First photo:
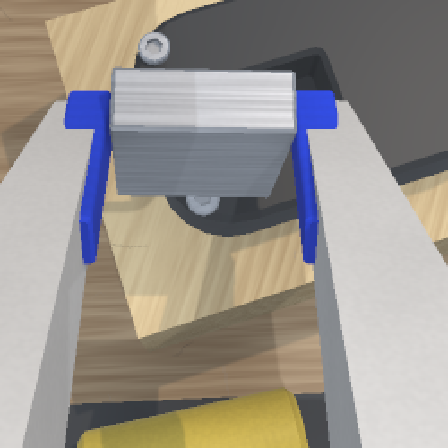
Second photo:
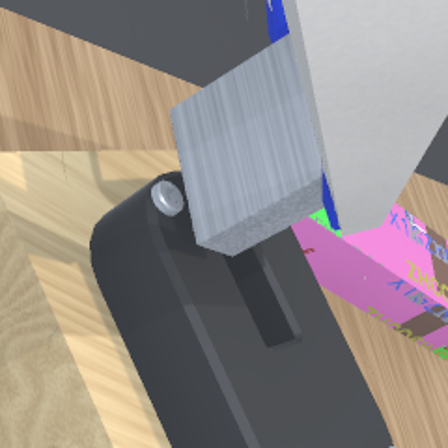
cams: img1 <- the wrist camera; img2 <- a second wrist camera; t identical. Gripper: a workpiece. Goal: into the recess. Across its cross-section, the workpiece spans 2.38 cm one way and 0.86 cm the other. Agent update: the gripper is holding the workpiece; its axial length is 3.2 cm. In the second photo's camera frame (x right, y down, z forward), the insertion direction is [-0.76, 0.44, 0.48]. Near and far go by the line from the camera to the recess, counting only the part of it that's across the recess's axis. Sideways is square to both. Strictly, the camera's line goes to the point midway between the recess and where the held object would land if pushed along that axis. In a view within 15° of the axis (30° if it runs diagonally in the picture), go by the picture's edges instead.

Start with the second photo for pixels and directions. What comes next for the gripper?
Tilt the workpiece's tail end 4 degrees up in the image, pivoting on its leading end. Turn it 18 degrees counterclockwise, as seen from its tail end. Move the workpiece 16.5 mm down in the image and 5.7 mm away from the camera. Then slide it straight in.
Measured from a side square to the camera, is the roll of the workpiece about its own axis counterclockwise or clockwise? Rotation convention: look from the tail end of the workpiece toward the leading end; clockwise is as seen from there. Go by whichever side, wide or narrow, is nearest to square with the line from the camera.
clockwise
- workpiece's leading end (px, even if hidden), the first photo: (193, 171)
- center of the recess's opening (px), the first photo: (259, 97)
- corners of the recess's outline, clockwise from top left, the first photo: (180, 92), (319, 50), (338, 101), (197, 144)
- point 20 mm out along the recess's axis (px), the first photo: (268, 56)
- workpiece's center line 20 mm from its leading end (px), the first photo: (199, 130)
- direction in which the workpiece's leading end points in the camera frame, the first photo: [-0.06, 0.34, 0.94]
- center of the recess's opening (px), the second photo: (253, 273)
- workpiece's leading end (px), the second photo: (199, 183)
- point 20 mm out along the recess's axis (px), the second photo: (347, 215)
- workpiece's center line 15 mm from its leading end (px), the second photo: (274, 139)
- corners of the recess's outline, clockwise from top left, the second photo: (204, 208), (237, 205), (300, 336), (269, 346)
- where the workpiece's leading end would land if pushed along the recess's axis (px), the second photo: (179, 197)
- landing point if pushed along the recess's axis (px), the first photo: (193, 177)
